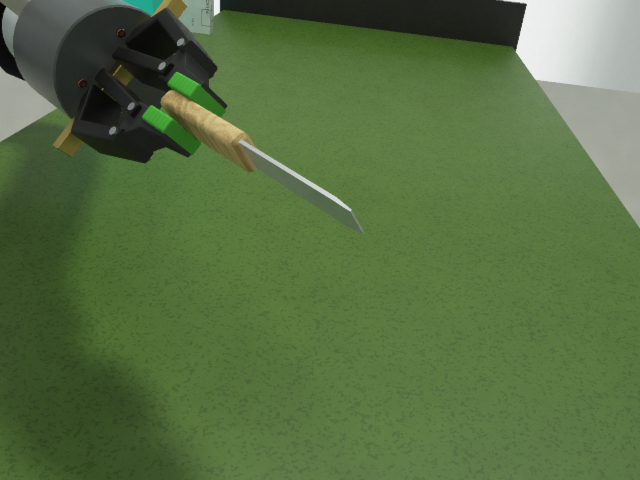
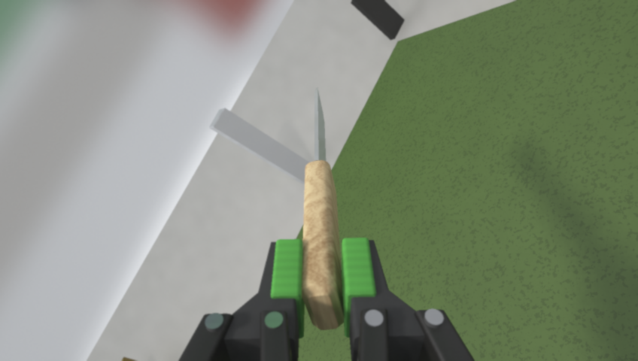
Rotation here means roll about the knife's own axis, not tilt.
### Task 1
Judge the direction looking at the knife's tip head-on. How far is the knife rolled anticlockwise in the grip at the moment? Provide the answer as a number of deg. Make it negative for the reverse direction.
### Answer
-10
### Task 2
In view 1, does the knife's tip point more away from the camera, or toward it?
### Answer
toward
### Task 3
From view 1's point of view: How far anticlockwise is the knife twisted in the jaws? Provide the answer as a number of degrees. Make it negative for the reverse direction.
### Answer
-10
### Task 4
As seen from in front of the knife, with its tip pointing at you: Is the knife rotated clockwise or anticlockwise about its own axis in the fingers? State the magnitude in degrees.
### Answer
10 deg clockwise
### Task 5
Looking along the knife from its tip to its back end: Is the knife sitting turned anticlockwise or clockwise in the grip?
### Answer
clockwise
